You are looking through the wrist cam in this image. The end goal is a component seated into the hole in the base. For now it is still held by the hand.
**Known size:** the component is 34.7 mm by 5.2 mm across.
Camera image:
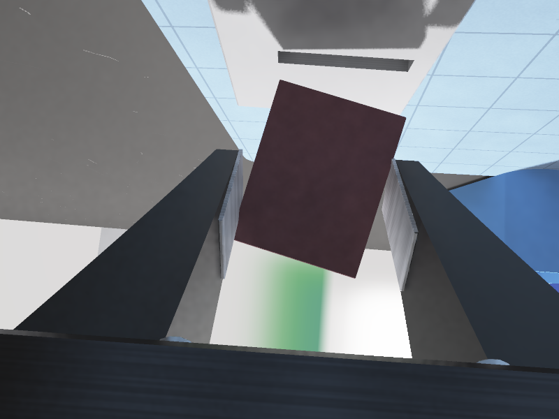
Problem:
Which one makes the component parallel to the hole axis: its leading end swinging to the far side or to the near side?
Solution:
far side
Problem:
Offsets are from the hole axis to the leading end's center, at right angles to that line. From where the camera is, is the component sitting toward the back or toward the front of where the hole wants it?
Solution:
front
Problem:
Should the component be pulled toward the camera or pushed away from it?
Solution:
pushed
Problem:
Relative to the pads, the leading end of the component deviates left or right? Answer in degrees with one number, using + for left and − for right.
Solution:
-14
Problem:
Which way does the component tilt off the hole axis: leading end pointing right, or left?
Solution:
right
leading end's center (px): x=342, y=100
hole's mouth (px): x=344, y=61
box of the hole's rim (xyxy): [277, 50, 414, 71]
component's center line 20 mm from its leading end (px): x=319, y=171
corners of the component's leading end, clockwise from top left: x=279, y=79, x=406, y=117, x=402, y=120, x=280, y=84
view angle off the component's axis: 77°
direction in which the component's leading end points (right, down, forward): [0.30, -0.95, -0.02]
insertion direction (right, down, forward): [0.08, -0.98, 0.15]
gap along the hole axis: 12 mm
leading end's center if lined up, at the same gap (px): x=341, y=101
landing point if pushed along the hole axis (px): x=344, y=59
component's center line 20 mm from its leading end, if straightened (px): x=337, y=172
